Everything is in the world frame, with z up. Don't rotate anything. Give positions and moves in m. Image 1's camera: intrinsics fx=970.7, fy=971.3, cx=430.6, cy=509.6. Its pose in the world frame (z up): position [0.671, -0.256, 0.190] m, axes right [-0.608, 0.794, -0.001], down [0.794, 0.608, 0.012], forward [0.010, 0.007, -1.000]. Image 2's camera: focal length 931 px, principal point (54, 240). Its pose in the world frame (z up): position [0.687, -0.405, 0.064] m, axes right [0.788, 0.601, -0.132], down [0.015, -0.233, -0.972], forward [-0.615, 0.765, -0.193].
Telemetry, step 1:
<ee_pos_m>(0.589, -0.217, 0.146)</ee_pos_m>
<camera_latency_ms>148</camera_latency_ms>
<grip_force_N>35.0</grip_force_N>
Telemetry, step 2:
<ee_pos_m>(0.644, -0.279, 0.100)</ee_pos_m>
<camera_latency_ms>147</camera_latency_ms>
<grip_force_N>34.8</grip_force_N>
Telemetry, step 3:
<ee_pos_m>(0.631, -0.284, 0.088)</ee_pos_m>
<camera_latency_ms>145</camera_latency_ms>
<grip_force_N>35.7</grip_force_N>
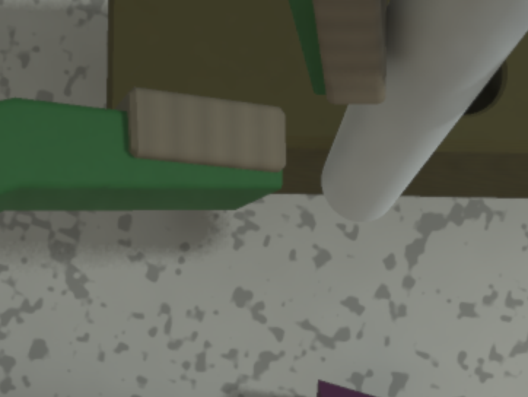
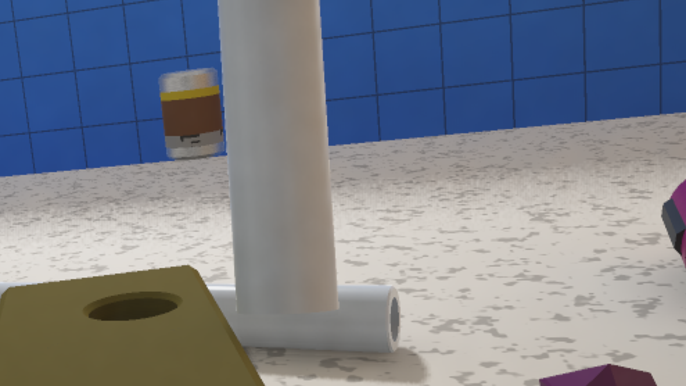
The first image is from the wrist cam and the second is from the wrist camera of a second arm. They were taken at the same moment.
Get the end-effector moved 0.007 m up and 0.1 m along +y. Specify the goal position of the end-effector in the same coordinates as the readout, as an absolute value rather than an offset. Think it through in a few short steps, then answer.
Now at (0.631, -0.284, 0.088)
Move by (0.000, 0.100, 0.007)
x: 0.631 + 0.000 = 0.631
y: -0.284 + 0.100 = -0.184
z: 0.088 + 0.007 = 0.095
Answer: (0.631, -0.184, 0.095)

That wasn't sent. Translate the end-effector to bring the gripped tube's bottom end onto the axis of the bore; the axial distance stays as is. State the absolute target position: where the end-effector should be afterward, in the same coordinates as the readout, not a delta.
(0.606, -0.282, 0.088)
